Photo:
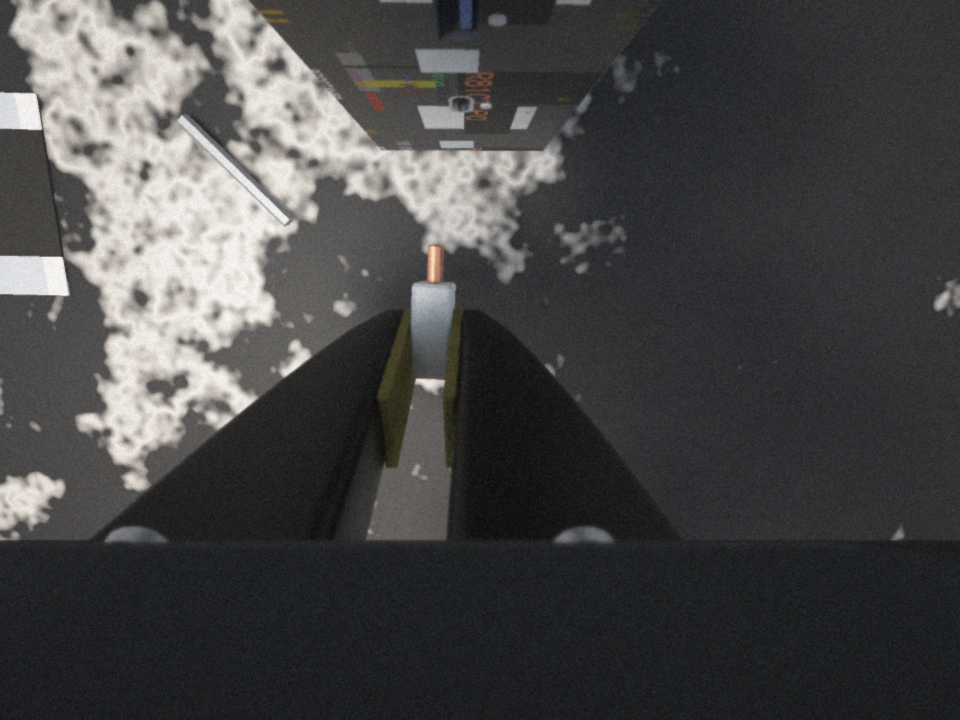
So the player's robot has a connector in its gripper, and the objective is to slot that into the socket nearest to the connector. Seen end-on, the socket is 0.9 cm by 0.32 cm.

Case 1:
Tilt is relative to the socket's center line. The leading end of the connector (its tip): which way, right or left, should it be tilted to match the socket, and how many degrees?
Left, 3°
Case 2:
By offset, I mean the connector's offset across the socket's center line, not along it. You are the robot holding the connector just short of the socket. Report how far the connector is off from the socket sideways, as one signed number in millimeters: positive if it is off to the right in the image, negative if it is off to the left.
-5.0 mm
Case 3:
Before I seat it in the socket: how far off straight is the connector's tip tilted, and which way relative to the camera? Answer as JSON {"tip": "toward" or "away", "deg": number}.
{"tip": "away", "deg": 2}
